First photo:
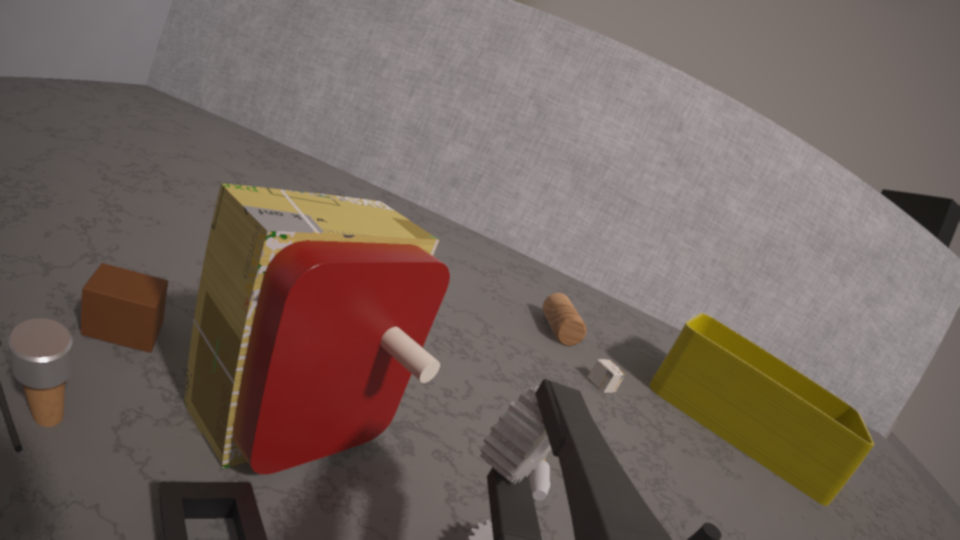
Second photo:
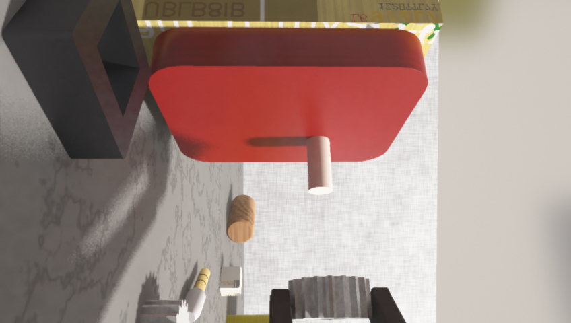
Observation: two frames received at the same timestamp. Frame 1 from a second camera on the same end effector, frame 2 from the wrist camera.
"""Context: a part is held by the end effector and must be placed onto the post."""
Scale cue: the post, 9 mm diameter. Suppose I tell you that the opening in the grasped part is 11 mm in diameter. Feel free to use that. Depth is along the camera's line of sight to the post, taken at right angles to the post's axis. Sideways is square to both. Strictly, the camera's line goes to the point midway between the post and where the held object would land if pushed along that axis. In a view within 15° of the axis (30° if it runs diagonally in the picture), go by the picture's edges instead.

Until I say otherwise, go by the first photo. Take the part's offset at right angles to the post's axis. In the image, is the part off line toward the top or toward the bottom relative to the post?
Toward the top

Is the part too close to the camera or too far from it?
Too far

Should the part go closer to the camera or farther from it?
Closer
